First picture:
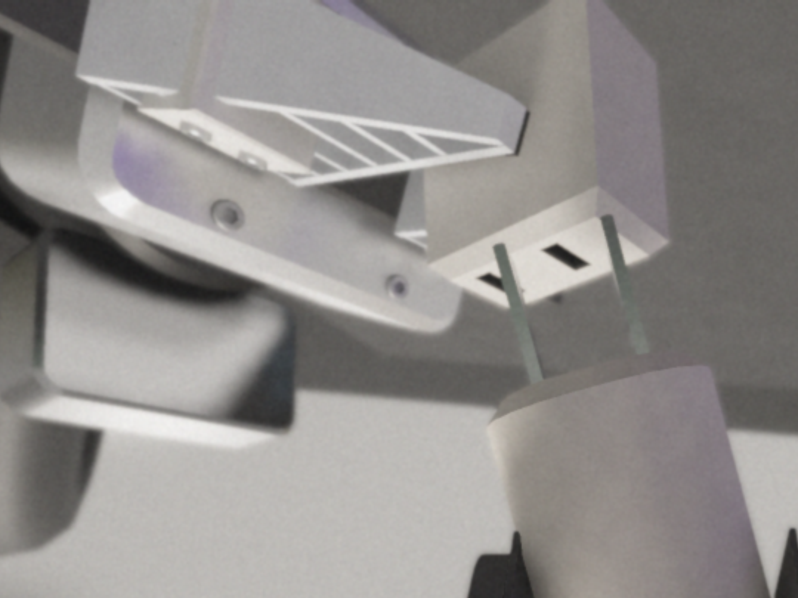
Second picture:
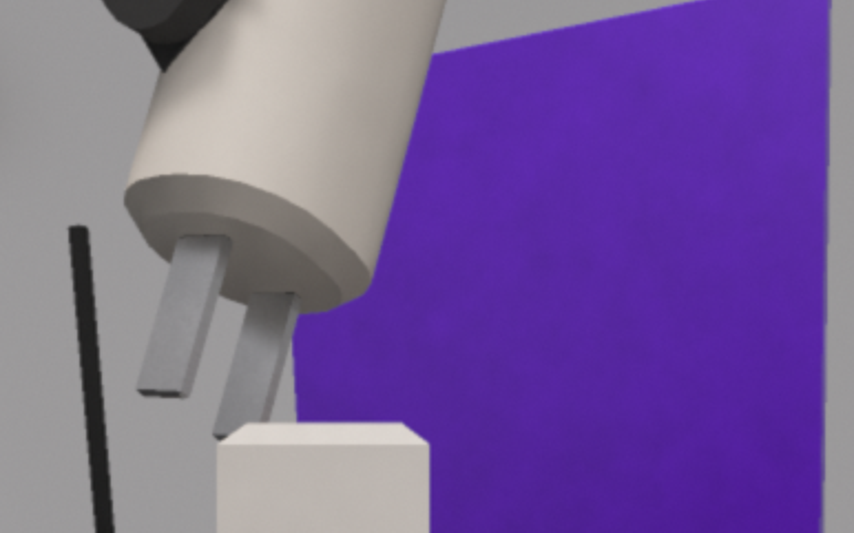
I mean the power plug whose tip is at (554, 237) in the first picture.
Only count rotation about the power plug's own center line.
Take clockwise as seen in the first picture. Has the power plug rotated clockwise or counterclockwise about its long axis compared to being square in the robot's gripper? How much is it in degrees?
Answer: Clockwise, 2°
